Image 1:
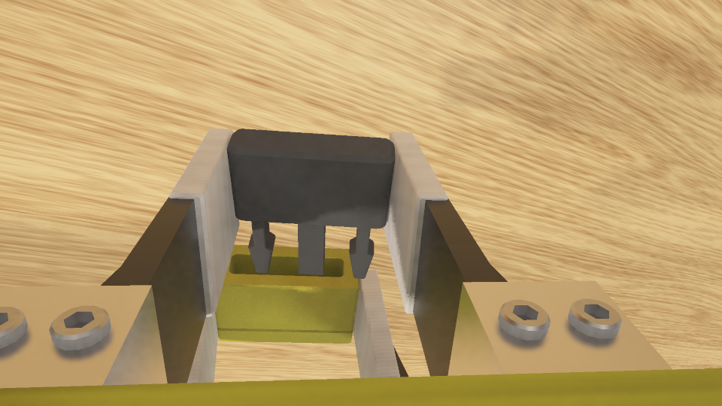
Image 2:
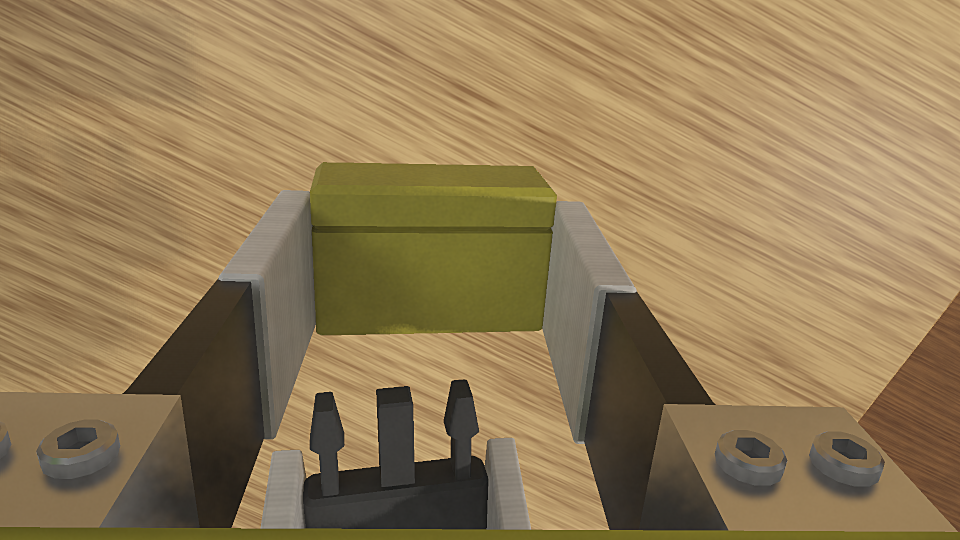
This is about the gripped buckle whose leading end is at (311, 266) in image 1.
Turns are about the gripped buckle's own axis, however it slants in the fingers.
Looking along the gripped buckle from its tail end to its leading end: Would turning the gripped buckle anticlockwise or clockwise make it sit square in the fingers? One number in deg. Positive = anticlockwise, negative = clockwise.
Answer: 5

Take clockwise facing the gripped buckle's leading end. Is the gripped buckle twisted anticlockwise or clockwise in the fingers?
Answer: anticlockwise

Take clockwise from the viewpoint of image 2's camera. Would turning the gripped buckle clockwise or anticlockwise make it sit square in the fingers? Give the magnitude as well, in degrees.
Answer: 5° clockwise

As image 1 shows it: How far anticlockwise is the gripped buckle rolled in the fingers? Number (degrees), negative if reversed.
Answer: -5
